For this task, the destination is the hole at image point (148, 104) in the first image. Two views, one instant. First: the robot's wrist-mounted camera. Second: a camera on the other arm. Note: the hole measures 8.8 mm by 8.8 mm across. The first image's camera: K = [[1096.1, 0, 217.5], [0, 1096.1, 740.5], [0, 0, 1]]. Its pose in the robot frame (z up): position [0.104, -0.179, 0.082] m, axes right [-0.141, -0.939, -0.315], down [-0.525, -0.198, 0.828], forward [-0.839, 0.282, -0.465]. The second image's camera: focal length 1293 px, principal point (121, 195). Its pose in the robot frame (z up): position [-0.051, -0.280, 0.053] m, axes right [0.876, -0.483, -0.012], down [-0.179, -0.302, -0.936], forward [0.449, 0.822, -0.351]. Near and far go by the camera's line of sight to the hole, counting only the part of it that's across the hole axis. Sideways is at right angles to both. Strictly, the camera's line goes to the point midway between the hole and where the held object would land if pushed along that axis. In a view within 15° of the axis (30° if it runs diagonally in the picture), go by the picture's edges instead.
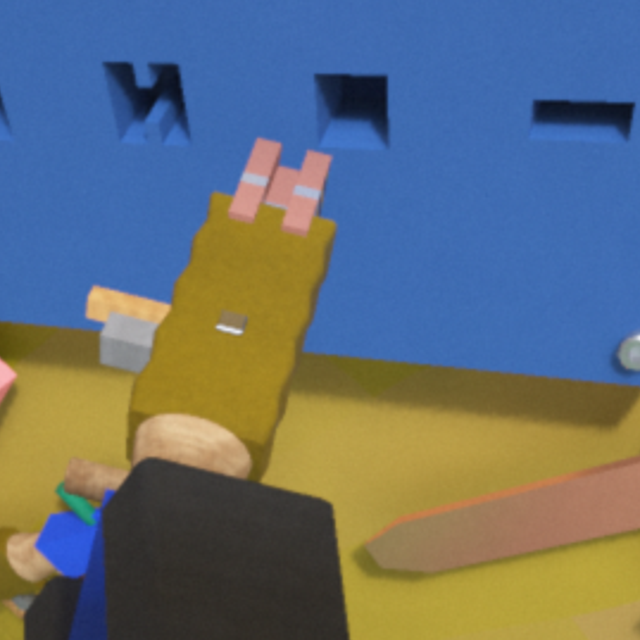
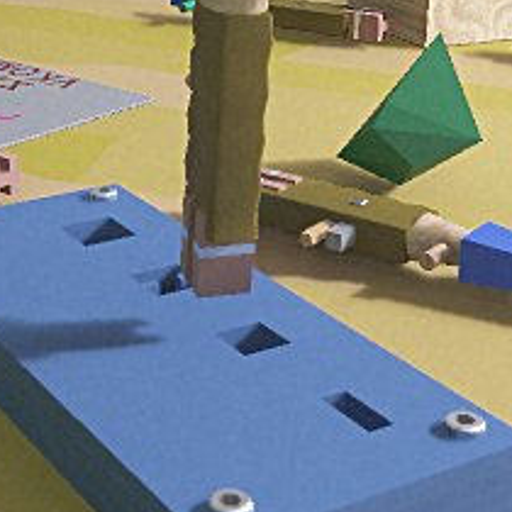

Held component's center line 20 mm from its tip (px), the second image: (223, 149)
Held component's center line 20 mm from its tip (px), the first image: (245, 304)
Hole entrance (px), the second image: (168, 279)
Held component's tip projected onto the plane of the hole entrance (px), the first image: (308, 140)
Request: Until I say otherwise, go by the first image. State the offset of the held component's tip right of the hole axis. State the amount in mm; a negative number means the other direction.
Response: +16.5
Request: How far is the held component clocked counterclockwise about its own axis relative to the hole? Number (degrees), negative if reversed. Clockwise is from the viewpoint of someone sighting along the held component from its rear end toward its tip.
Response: -14
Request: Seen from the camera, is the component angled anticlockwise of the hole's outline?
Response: No
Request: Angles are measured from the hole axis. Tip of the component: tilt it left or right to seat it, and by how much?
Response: Right by 4°
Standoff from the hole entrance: 7.2 mm
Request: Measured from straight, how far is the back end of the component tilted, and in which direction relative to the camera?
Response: 3°, toward the camera
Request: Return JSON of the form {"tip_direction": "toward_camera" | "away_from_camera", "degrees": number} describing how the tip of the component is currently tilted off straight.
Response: {"tip_direction": "away_from_camera", "degrees": 3}
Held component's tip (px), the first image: (289, 180)
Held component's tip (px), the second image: (214, 283)
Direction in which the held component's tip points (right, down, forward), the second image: [-0.03, 0.91, 0.41]
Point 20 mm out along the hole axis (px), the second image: (168, 155)
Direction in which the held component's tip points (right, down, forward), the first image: [0.24, -0.84, 0.49]
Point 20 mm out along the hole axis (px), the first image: (79, 215)
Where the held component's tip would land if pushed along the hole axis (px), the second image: (214, 330)
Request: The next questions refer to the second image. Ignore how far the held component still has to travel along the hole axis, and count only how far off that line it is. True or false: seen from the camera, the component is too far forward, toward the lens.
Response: True
